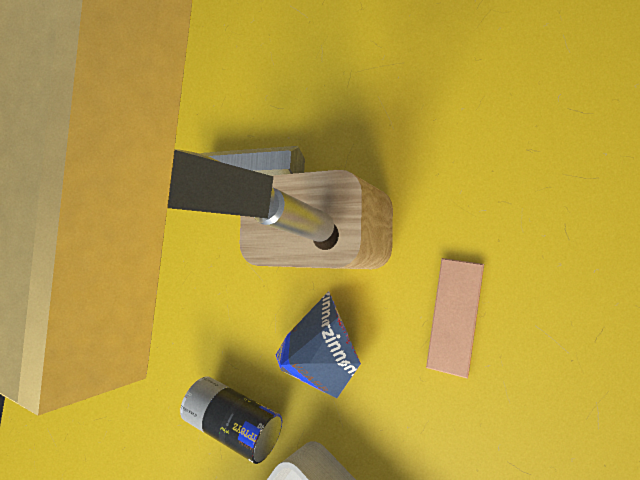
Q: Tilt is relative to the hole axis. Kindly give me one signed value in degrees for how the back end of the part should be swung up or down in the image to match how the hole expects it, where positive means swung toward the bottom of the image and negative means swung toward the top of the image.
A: +3.6°
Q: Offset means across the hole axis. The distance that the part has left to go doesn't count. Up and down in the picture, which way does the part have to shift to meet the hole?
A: Down
